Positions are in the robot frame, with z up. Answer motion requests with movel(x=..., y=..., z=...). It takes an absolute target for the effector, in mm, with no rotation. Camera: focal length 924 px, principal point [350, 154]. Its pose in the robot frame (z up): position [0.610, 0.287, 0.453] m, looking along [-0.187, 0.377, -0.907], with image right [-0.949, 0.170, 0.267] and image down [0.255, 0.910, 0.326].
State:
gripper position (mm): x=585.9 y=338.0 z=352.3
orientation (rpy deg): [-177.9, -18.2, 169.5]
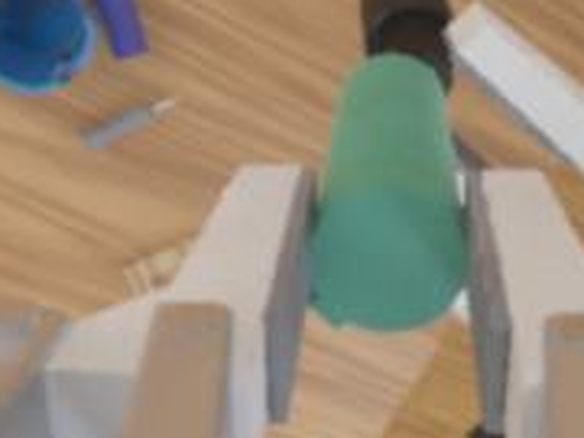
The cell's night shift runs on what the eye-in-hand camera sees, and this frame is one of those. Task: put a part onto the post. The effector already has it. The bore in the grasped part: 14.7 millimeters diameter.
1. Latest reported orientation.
[-177.9, -18.2, 169.5]

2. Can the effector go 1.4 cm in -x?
movel(x=571.9, y=338.0, z=352.3)

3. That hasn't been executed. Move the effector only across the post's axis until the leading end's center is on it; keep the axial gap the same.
movel(x=580.1, y=341.4, z=353.3)
